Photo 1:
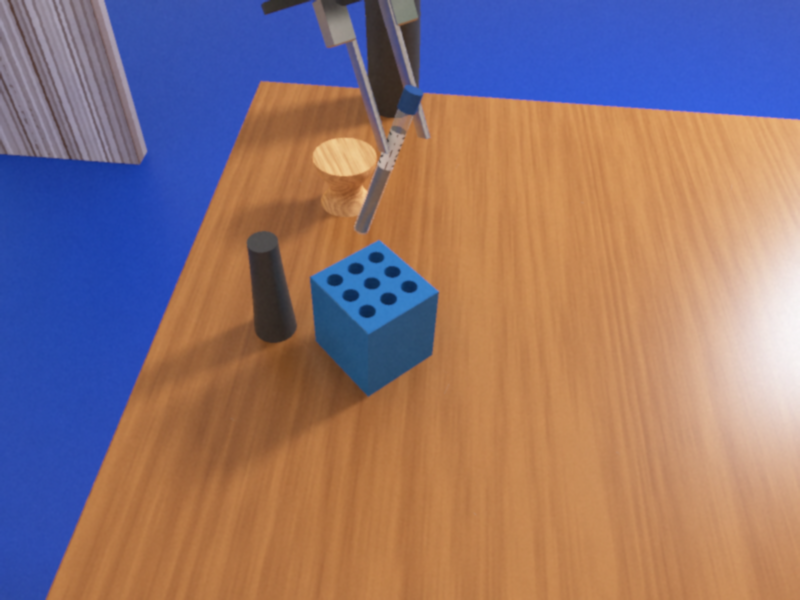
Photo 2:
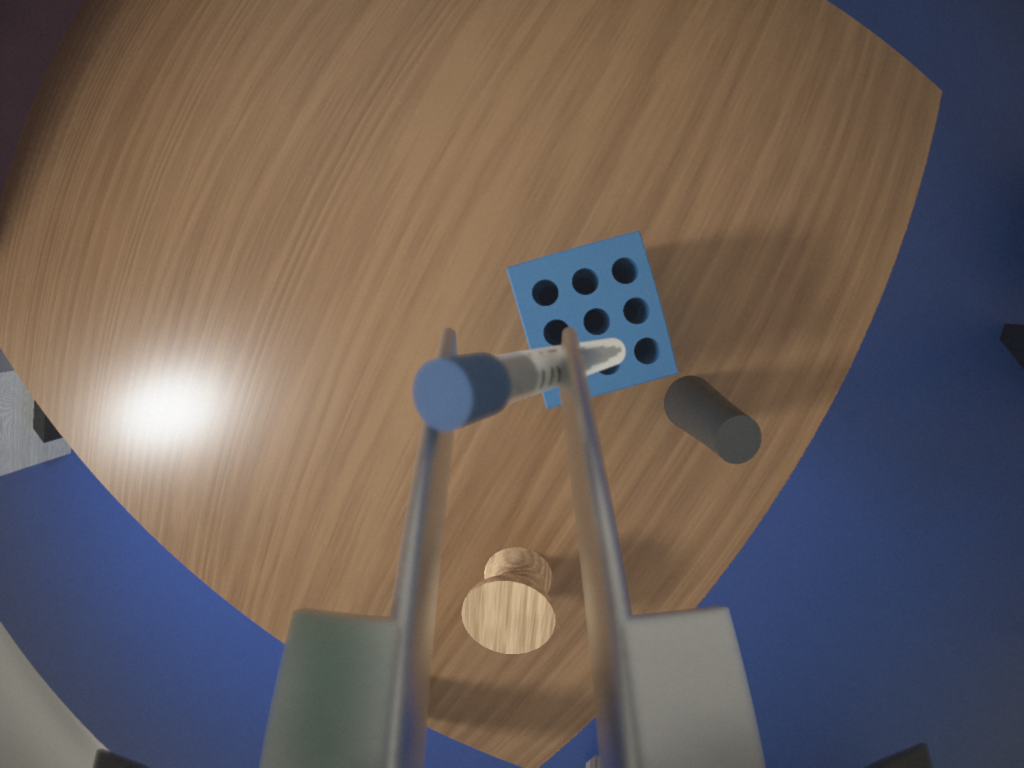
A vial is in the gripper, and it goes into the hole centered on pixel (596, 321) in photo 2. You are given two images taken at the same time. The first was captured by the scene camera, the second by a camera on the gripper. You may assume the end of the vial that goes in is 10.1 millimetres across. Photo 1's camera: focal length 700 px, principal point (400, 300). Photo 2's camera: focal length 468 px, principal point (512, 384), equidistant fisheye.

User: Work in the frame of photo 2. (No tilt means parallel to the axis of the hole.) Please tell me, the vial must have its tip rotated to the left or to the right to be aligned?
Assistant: To the left.

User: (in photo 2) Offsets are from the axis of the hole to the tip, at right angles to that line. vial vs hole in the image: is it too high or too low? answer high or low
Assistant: low

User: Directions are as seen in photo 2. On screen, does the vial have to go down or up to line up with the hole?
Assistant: Up

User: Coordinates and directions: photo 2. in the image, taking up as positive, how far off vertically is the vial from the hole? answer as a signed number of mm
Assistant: -11 mm

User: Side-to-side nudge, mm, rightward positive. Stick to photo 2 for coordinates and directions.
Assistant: -4 mm

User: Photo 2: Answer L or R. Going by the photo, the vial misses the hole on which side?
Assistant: R
